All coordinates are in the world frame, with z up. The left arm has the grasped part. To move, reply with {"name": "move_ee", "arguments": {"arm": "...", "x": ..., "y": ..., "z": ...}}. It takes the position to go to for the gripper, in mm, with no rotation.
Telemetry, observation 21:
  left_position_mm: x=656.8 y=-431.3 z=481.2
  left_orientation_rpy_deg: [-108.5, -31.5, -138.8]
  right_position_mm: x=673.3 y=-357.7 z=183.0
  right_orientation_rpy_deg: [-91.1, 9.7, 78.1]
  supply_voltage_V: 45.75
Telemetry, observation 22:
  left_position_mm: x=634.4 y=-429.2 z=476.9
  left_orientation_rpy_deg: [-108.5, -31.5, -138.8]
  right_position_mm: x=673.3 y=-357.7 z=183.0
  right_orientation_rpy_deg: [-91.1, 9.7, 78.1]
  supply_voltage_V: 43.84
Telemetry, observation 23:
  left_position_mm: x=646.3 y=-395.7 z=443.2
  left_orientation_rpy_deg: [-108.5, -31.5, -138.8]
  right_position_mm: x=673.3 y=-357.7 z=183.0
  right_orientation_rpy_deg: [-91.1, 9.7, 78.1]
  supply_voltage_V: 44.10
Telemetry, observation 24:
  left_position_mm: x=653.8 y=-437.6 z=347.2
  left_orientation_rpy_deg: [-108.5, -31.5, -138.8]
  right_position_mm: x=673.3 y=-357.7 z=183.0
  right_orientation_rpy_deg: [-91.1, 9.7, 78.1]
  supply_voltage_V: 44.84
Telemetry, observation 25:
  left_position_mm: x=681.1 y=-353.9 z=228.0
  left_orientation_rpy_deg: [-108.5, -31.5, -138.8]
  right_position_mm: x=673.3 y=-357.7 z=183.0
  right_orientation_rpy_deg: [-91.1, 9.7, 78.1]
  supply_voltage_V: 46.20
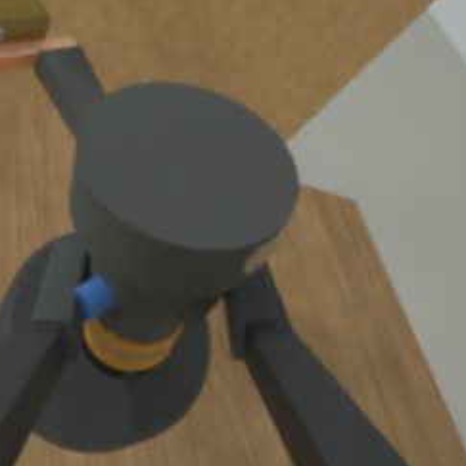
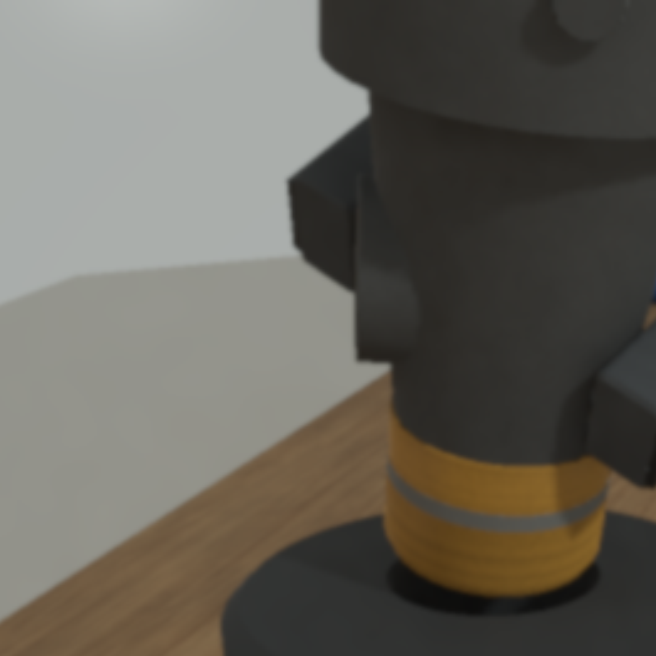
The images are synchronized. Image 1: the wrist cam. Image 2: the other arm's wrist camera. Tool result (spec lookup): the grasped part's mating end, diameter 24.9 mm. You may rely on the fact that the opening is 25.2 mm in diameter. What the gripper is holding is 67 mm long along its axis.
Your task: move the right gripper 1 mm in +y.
{"name": "move_ee", "arguments": {"arm": "right", "x": 673.3, "y": -356.7, "z": 183.0}}
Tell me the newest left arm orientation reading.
[-108.5, -31.5, -138.8]
